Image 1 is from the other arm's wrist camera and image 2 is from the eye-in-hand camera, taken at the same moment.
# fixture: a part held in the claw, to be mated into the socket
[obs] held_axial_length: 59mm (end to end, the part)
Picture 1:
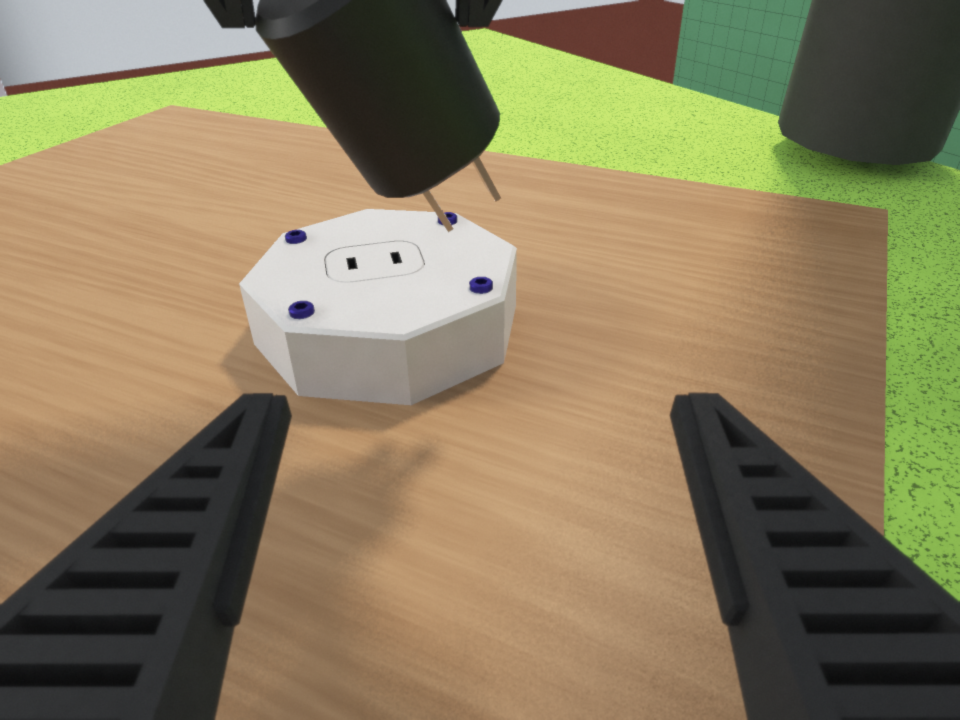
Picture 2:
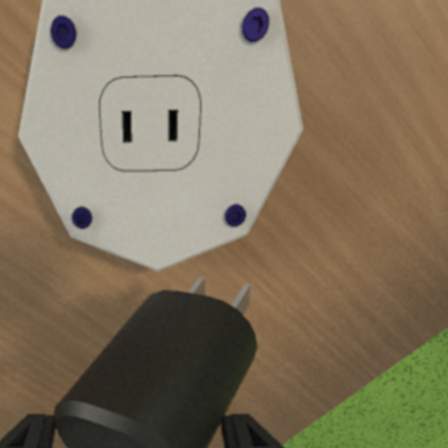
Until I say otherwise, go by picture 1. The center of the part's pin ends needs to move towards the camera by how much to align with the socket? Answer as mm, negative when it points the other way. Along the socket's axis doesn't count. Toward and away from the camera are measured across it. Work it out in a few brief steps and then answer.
Tip at (470, 209), socket at (374, 260)
Gap along the axis ≈ 28.3 mm
Pushed straight in, it lands at (473, 314)
Its miss has a component of 59.9 px towards the camera
Scale that way ≈ 1.83 px/mm
Offset = 59.9 / 1.83 = 32.7 mm
Answer: -32.7
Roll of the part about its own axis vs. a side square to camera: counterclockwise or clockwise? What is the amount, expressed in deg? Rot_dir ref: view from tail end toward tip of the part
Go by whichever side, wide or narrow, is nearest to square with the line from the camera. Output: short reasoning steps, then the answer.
Across its tip, its midline runs from (444, 225) to (496, 192)
Square to the camera, that would run from (444, 225) to (497, 192)
So it's rolled about 1° counterclockwise
Answer: 1 degree counterclockwise
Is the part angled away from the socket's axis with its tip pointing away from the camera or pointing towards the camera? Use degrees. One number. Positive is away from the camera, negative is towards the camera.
18
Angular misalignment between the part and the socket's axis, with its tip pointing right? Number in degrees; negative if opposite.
24
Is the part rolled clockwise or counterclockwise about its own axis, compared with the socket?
counterclockwise
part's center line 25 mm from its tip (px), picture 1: (420, 124)
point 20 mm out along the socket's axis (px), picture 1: (366, 194)
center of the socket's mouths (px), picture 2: (149, 126)
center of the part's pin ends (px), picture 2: (224, 290)
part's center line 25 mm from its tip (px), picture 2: (185, 347)
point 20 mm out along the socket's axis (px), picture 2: (147, 133)
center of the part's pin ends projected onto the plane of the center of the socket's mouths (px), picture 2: (214, 255)
